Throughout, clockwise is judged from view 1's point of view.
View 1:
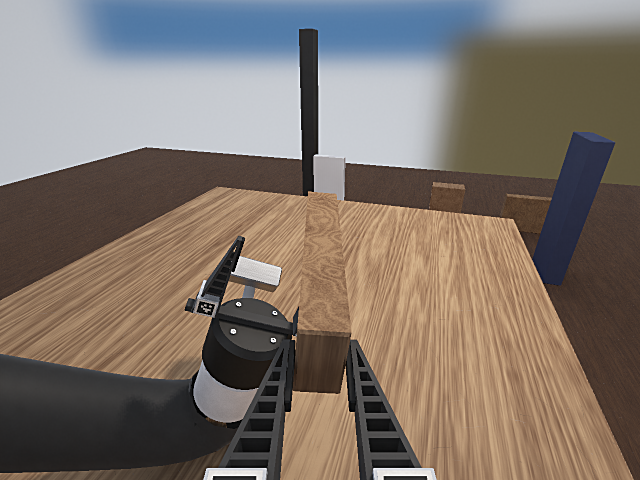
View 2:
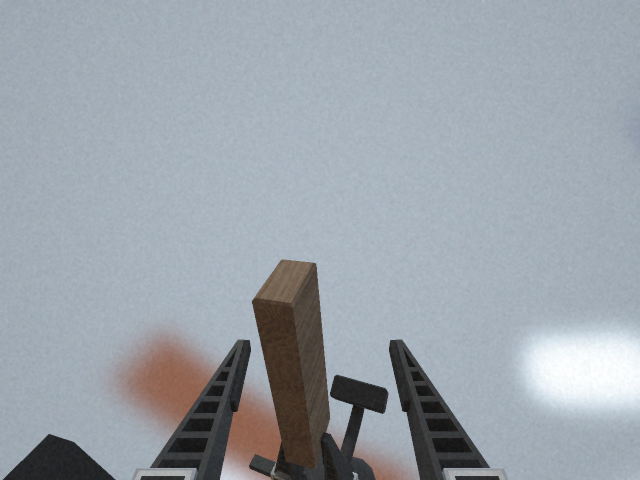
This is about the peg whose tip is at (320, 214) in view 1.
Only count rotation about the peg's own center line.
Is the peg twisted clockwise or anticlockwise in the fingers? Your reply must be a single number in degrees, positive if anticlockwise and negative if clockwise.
-5.1
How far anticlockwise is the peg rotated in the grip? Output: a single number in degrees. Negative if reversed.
-5.1
